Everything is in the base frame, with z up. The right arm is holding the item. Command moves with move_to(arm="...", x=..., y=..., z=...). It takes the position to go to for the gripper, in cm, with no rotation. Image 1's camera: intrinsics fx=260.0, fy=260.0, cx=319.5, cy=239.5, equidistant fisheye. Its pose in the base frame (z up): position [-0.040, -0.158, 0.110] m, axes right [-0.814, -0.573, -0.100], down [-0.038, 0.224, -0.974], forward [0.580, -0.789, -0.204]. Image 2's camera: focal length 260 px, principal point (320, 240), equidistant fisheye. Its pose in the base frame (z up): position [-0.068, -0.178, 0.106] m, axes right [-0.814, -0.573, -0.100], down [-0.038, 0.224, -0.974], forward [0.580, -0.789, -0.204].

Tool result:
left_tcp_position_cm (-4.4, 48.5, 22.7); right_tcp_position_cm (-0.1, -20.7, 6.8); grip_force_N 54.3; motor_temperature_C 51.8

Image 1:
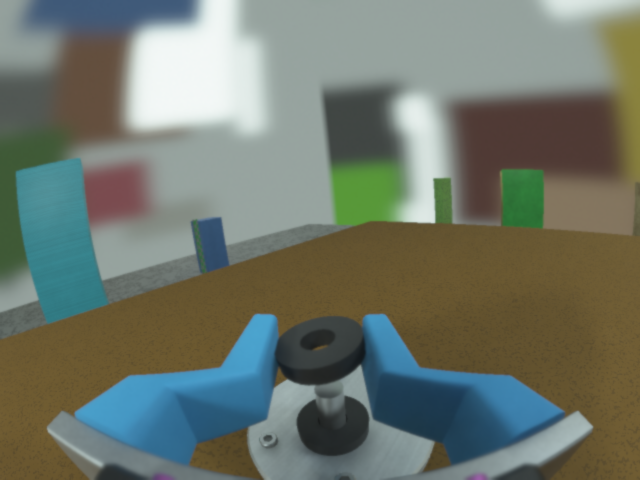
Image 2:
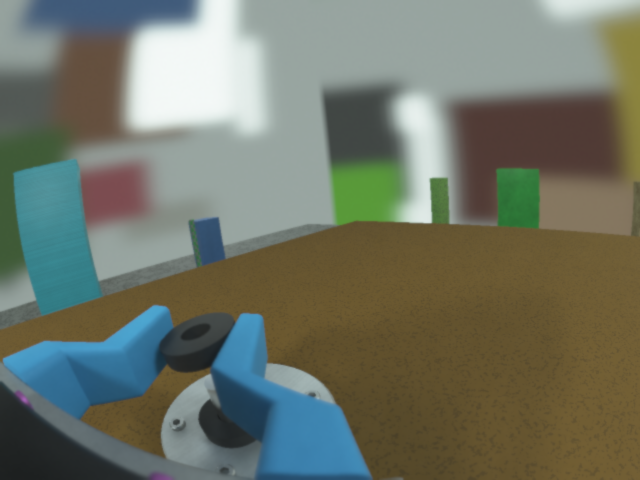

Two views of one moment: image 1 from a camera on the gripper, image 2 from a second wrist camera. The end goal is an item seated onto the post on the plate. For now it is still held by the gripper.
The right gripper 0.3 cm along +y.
move_to(arm="right", x=-0.1, y=-20.4, z=6.8)
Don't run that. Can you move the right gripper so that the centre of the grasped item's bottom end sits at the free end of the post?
move_to(arm="right", x=-0.2, y=-20.7, z=5.5)
